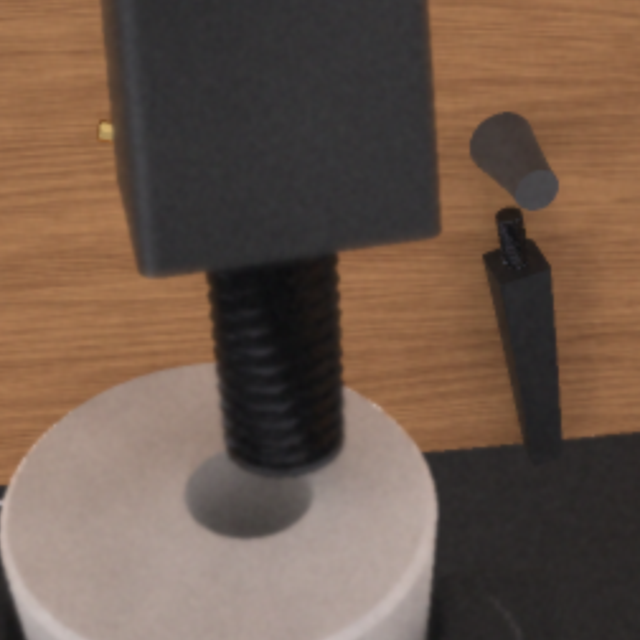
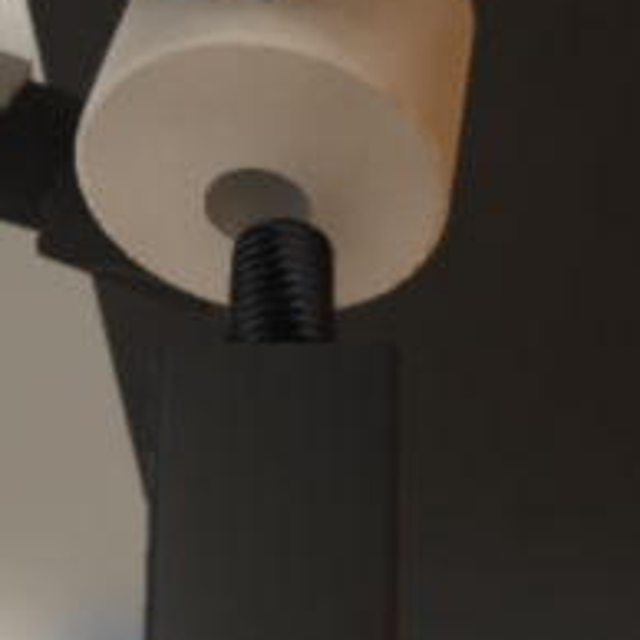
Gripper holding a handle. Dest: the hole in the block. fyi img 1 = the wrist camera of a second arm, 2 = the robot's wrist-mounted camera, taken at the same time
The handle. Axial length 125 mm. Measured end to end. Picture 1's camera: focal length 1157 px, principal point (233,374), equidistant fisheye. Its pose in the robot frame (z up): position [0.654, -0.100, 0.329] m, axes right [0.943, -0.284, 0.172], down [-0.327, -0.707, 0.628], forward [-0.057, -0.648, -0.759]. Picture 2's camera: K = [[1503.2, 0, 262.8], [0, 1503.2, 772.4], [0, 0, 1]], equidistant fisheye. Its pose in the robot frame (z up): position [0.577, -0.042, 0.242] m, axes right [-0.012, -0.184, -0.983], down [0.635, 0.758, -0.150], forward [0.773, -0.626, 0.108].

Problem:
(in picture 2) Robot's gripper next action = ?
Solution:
Swing the handle's tail end 8° left, pivoting on its tip. Move the handle 3 mm left and 3 mm closer to the camera. Then push it straight in.
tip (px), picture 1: (285,444)
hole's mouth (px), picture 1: (249,490)
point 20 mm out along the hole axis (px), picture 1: (233,285)
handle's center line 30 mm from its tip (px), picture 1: (257,83)
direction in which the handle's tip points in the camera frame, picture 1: [0.08, 0.85, 0.51]
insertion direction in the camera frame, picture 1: [0.06, 0.77, 0.63]
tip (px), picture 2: (282,252)
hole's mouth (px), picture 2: (258,209)
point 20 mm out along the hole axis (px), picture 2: (217,363)
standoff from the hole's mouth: 2 mm
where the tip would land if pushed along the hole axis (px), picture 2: (286,238)
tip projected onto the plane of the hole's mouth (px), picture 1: (285,461)
